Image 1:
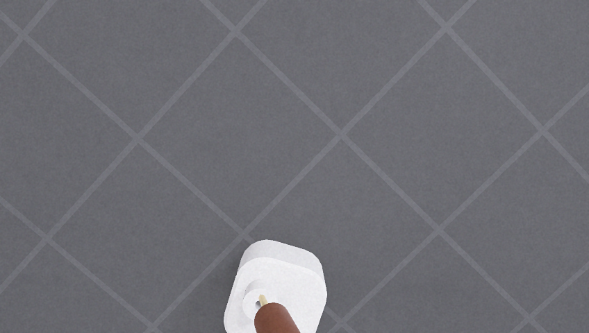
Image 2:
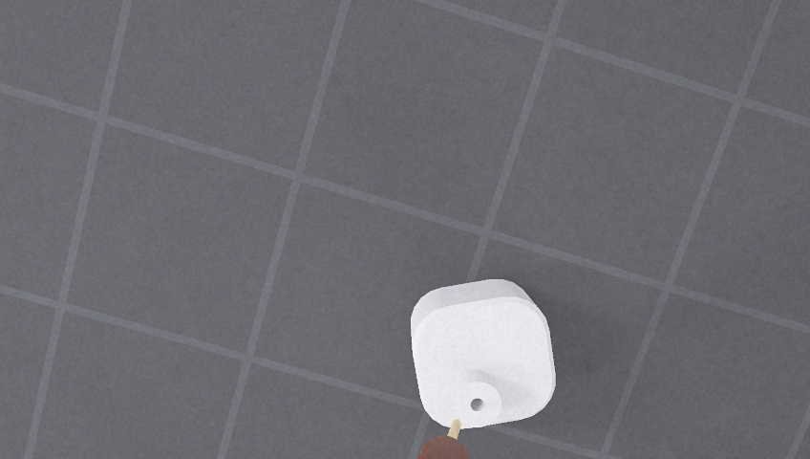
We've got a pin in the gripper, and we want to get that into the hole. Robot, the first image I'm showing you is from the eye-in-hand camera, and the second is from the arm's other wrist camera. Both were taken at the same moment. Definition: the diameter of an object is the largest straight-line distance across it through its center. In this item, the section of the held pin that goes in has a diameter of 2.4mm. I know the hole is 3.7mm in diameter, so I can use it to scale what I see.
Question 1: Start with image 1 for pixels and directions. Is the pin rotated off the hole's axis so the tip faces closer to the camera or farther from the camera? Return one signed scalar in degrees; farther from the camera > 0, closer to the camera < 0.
+10

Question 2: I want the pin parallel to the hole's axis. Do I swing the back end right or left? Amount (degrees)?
left, 11°

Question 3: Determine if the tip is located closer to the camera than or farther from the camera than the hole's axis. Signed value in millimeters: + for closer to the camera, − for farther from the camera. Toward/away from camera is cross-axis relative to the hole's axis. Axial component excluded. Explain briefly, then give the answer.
Image 1: tip at (260, 294), hole at (259, 305)
Image 2: tip at (458, 419), hole at (477, 404)
Let g be the gap along the axis, d the offset away from image 1's camera, and s the offset to the right in image 1
s ≈ -0.4 mm
In image 1 it looks -3.5 mm out along the axis: 0.47 g + 0.89 d = -3.5
In image 2 it looks -5.8 mm across the axis (right is positive): 1.0 d - 0.03 s = -5.8
Solving: g = 3.6 mm, d = -5.8 mm
Final answer: +5.8
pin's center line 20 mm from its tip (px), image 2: (447, 450)
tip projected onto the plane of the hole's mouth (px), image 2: (456, 412)
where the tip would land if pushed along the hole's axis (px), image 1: (261, 290)
